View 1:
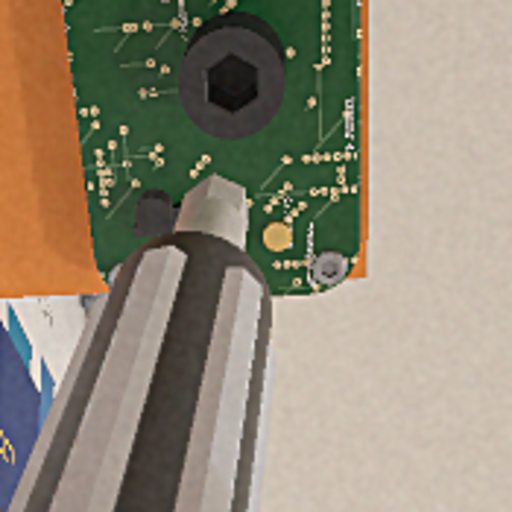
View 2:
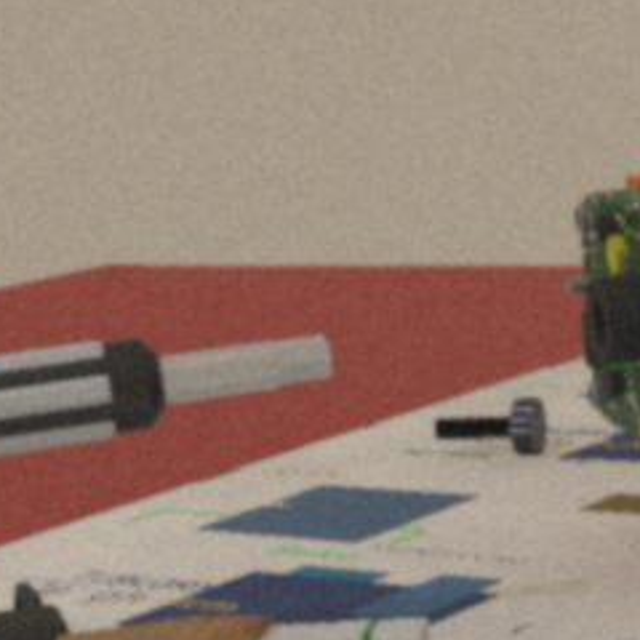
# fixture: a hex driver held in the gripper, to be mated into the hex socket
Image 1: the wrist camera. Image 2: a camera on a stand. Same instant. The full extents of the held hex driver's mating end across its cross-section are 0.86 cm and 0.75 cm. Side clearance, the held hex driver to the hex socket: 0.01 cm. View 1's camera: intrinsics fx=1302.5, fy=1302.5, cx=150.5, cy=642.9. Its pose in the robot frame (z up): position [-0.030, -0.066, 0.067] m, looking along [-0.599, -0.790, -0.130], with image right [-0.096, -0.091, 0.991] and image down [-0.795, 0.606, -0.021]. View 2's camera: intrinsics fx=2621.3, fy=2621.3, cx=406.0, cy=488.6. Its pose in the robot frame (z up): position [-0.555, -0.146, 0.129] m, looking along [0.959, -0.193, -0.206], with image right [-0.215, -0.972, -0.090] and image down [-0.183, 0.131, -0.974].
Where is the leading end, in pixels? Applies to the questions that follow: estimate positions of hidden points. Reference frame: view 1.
(217, 207)
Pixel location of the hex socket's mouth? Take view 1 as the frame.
(231, 85)
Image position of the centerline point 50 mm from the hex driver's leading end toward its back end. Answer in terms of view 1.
(173, 376)
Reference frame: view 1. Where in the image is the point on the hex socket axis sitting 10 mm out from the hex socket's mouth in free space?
(228, 102)
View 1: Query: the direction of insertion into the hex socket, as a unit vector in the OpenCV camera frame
[0.09, -0.61, 0.79]
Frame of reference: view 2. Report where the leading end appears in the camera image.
(328, 355)
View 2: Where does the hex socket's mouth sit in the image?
(598, 322)
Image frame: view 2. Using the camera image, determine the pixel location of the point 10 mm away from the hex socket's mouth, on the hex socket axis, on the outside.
(547, 329)
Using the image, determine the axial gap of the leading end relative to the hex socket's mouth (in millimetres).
52.1 mm
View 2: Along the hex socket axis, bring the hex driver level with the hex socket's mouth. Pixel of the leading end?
(600, 322)
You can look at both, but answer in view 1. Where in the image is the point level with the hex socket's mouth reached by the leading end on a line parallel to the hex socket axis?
(234, 93)
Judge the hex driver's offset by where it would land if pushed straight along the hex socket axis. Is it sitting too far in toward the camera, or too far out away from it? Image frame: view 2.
Too far in toward the camera
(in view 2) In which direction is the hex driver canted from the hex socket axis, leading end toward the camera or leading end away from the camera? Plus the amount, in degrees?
Toward, 1.6°
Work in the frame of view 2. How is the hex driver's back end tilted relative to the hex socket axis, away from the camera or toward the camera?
Away
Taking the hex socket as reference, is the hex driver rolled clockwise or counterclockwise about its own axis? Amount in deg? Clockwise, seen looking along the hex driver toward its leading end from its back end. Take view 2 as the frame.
Counterclockwise, 2.1°
